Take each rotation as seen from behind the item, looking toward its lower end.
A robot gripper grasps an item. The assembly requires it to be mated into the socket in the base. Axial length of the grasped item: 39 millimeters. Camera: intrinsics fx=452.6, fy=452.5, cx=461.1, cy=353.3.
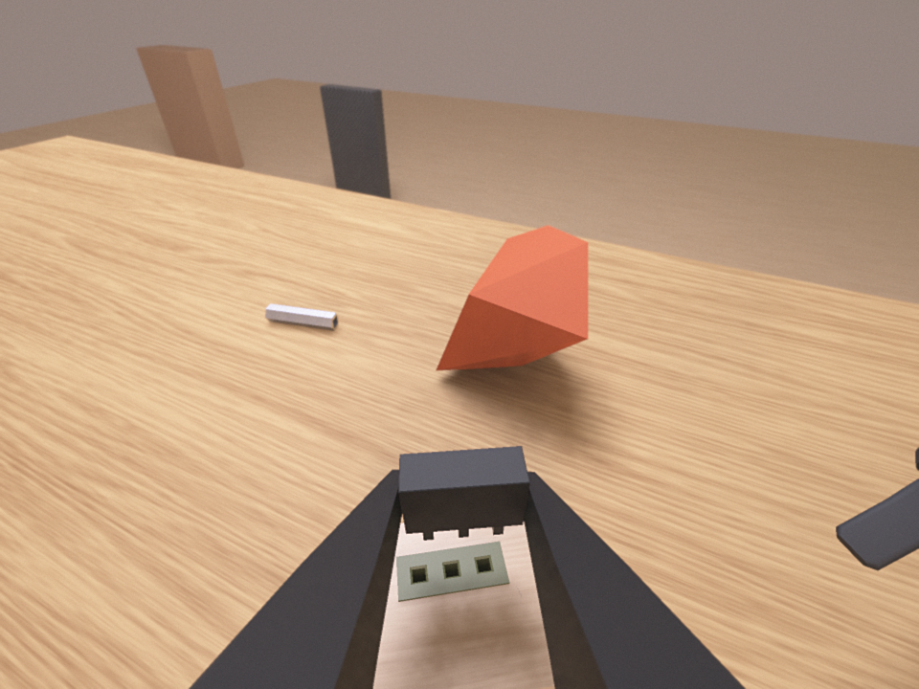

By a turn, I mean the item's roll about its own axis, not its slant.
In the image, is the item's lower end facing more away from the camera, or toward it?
Away
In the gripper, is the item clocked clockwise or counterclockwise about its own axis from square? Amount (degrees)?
Counterclockwise, 5 degrees
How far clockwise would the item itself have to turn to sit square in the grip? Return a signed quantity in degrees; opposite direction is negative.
5
